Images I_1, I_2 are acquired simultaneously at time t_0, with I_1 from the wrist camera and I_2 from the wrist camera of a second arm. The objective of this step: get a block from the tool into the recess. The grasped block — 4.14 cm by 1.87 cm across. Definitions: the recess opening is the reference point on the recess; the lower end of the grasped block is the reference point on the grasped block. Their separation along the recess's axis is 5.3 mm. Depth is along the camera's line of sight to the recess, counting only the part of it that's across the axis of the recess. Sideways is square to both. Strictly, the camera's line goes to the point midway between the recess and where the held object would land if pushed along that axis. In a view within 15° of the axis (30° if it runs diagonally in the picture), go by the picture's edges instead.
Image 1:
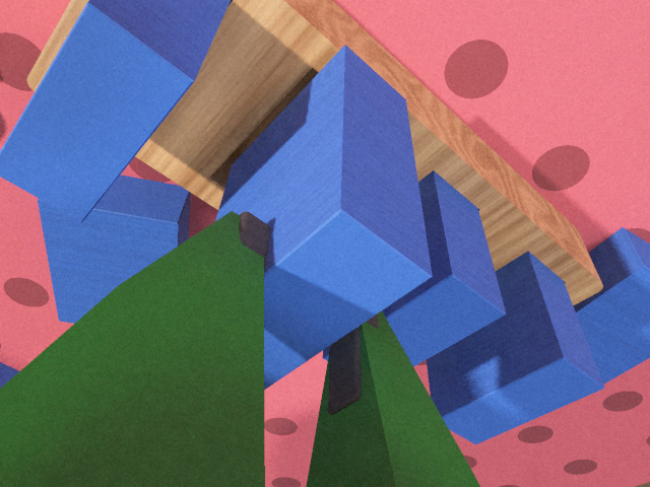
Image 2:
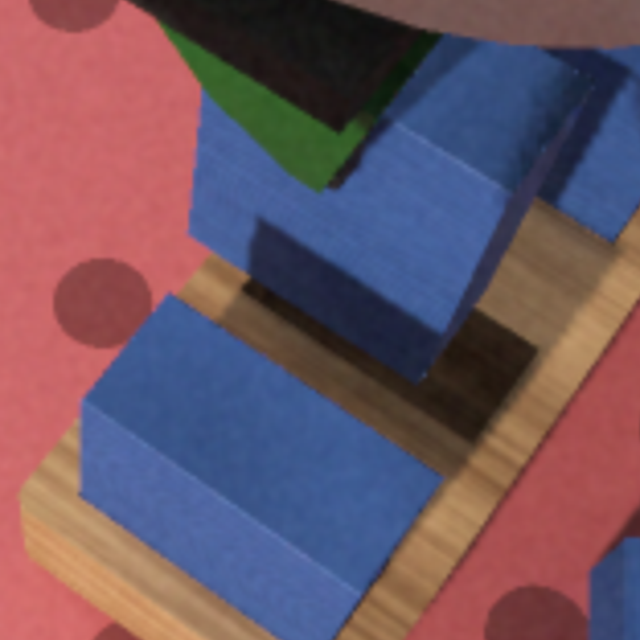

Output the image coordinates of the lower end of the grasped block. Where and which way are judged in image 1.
(314, 133)

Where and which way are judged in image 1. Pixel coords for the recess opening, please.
(287, 149)

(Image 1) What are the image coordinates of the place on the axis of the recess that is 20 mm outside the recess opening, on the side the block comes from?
(279, 197)

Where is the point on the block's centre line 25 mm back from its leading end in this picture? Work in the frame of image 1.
(308, 195)

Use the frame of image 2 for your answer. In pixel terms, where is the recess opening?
(389, 319)

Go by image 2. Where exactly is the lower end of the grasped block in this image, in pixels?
(334, 264)

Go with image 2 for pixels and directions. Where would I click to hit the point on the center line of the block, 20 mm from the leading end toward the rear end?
(353, 200)

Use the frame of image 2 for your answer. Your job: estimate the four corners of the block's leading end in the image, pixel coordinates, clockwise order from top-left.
(257, 149), (484, 293), (416, 386), (187, 236)

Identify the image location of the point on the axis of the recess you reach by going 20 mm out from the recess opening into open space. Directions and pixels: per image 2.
(415, 260)

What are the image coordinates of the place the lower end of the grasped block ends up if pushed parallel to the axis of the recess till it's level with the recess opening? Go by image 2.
(329, 279)

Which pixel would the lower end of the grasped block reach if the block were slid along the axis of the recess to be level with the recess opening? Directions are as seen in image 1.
(315, 121)

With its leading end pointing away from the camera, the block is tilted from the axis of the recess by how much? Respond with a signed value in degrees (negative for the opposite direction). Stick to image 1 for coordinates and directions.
1.0

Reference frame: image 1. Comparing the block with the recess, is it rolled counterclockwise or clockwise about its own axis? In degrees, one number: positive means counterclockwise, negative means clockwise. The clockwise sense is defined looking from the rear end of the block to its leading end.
0.0

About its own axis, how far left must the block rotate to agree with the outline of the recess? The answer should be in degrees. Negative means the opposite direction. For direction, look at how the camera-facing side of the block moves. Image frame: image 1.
0.0

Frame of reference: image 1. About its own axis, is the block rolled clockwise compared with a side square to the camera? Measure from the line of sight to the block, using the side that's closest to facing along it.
yes

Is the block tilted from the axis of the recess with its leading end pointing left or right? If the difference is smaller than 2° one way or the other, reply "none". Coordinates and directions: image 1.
none

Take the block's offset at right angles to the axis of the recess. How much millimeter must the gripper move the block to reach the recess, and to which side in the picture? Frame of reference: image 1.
6.2 mm to the left

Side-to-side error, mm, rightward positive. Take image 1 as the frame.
6.2 mm

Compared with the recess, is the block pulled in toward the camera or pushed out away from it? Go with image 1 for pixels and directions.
Pulled in

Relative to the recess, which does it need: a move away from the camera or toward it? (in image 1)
away

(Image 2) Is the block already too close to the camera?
No

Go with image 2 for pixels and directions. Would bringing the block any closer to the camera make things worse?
No
